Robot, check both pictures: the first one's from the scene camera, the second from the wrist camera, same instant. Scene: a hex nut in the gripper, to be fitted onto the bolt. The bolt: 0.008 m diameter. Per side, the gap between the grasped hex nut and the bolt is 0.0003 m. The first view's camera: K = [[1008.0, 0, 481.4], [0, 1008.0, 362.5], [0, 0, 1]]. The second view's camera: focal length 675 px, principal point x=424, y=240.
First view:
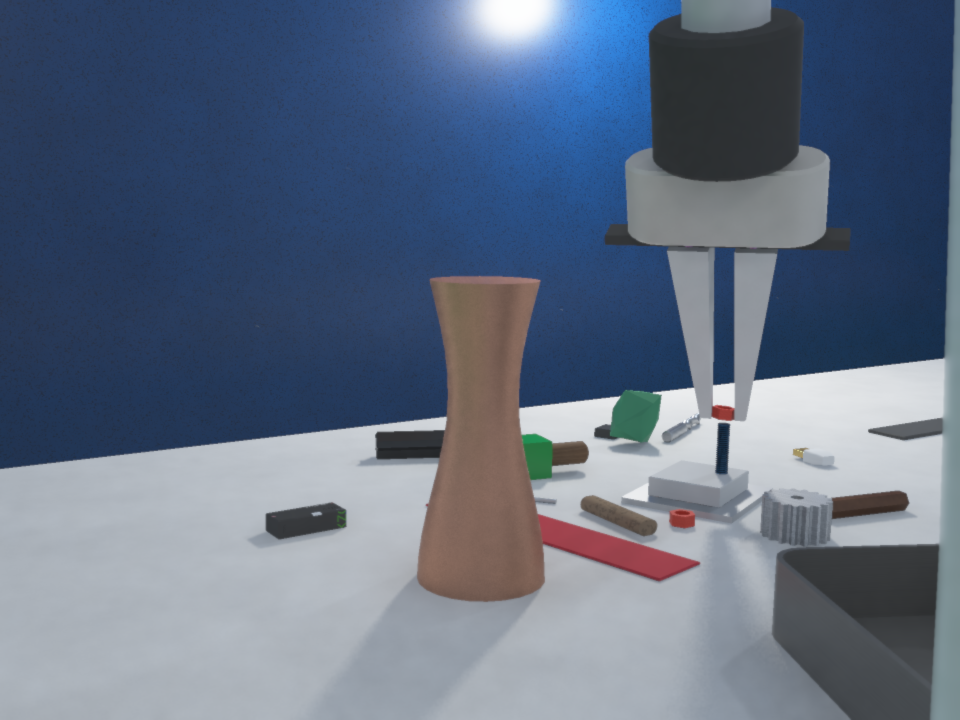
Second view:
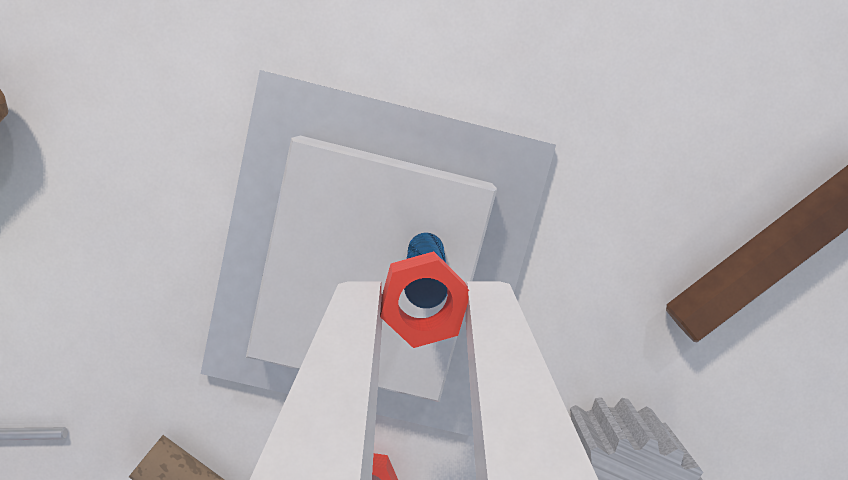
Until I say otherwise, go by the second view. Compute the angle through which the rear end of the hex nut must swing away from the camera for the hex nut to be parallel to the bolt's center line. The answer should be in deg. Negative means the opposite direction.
0
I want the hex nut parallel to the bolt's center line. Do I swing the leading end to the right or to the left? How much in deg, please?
right, 5°
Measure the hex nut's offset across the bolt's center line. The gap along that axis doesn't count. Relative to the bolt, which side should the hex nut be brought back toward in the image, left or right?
Right
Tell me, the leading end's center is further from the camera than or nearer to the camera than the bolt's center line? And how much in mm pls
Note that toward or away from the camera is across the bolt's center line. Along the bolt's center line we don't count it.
further, 0.1 mm
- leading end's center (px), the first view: x=722, y=418
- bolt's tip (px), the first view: x=723, y=423
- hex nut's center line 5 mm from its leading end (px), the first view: x=724, y=410
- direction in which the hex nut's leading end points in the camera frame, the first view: [-0.10, 0.98, 0.17]
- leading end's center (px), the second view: x=421, y=293
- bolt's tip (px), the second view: x=426, y=287
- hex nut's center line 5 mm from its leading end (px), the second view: x=424, y=301
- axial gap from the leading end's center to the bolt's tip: 3.3 mm
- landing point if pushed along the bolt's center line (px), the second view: x=421, y=288
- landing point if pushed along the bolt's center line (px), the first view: x=722, y=423
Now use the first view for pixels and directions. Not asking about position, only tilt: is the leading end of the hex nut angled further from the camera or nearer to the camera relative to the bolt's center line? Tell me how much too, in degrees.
0°
